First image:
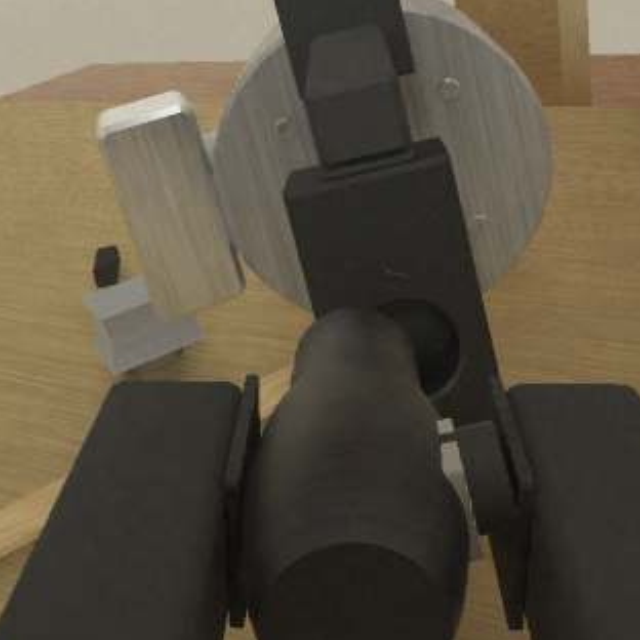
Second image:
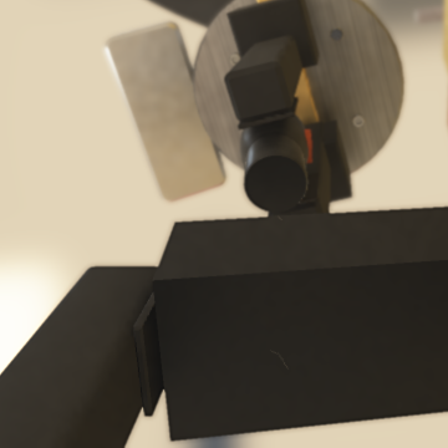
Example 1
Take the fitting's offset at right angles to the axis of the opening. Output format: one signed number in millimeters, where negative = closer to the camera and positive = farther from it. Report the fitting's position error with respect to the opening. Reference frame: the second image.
-6.4

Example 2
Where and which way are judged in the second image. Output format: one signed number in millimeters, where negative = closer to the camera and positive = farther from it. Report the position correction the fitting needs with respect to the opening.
6.4

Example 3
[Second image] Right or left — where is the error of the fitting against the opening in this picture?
Left
